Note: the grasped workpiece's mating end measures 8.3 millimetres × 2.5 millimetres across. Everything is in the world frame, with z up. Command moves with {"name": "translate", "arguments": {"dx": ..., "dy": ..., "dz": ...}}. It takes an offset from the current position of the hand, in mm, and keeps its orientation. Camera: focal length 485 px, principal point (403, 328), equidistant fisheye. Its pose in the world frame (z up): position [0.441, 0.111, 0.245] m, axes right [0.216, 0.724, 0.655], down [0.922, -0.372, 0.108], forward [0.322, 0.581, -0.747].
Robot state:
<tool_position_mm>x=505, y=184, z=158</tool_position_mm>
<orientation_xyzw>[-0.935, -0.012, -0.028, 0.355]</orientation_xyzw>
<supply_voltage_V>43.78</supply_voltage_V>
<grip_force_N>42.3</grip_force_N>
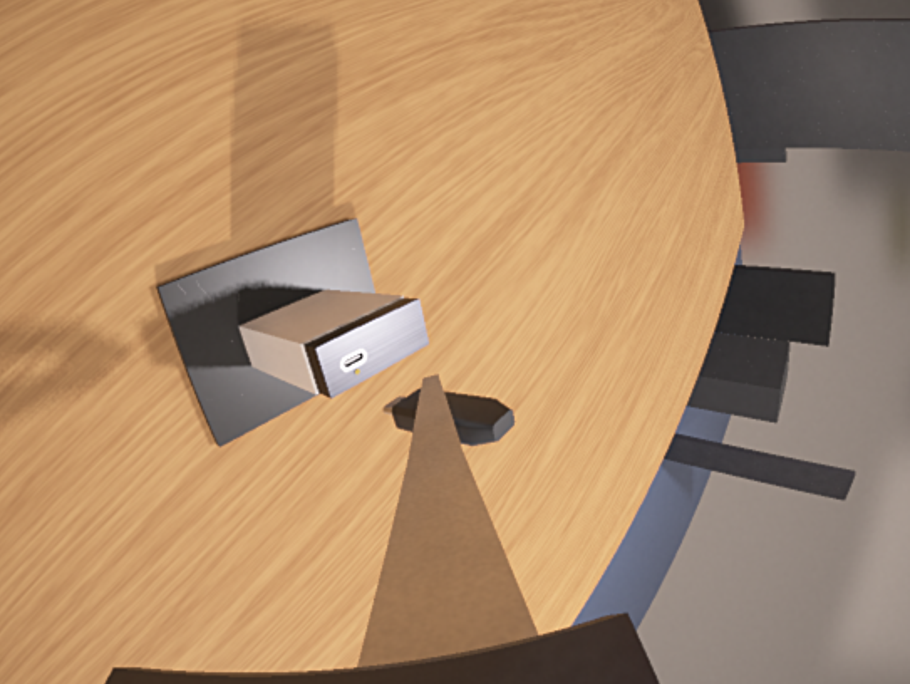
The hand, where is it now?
x=505, y=184, z=158
